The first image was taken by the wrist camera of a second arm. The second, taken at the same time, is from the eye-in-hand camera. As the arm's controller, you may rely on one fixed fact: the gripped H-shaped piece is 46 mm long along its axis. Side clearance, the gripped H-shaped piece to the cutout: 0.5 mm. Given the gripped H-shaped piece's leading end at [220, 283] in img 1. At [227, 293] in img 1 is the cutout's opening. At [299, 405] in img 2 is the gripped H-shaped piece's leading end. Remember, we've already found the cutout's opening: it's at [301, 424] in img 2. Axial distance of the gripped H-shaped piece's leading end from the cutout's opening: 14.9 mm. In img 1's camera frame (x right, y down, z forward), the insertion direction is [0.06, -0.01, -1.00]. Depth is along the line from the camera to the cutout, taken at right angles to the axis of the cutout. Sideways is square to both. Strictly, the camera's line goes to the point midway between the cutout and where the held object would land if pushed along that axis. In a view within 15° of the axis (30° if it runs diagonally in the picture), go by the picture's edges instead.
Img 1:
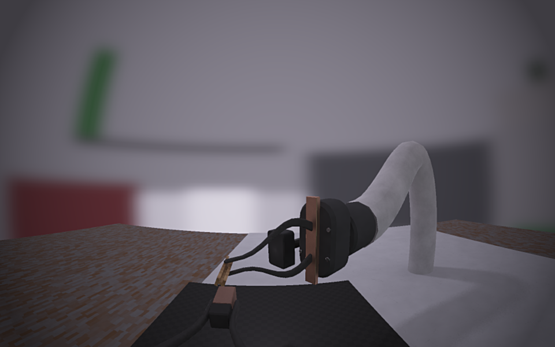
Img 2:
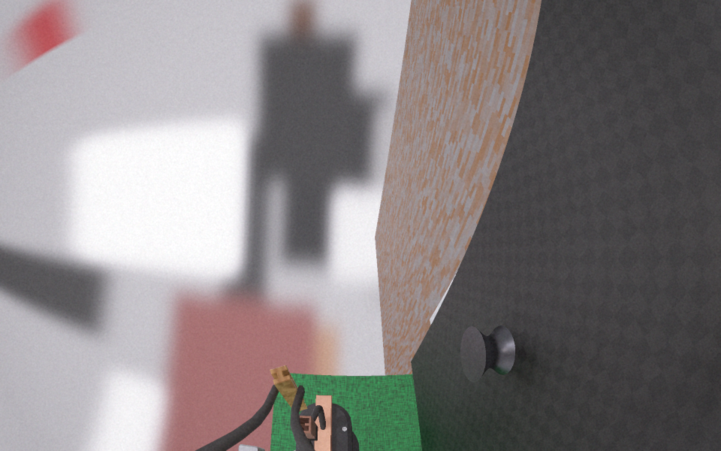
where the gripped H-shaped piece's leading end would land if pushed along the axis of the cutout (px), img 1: [215, 293]
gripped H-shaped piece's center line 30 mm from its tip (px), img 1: [226, 266]
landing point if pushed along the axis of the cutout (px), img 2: [303, 411]
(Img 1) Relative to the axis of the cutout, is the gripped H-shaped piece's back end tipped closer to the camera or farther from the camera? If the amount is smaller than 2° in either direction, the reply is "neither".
neither
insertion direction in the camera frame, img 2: [-0.01, 0.79, 0.62]
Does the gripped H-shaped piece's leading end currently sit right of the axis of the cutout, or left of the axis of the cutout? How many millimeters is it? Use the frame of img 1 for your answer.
left, 7 mm
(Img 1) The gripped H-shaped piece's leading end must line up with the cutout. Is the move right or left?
right
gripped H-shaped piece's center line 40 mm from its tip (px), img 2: [283, 379]
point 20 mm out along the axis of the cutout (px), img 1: [231, 279]
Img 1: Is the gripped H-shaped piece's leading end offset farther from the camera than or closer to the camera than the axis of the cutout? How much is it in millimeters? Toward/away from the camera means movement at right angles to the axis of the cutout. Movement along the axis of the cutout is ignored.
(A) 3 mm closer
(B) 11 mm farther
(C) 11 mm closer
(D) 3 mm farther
D
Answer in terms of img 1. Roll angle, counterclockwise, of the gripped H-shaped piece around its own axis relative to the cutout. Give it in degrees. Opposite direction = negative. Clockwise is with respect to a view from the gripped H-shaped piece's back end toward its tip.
22.9
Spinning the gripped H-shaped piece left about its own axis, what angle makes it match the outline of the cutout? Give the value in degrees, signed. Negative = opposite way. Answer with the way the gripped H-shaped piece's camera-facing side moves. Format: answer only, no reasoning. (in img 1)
22.9
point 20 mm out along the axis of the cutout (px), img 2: [295, 416]
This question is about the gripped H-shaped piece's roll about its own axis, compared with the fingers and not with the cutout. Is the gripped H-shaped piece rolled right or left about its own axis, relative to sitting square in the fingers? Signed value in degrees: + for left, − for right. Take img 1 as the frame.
-22.9
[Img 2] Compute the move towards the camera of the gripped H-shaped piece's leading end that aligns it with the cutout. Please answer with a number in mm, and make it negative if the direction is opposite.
6
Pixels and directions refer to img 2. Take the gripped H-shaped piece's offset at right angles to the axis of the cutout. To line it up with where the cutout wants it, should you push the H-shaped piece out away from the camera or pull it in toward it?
Pull in
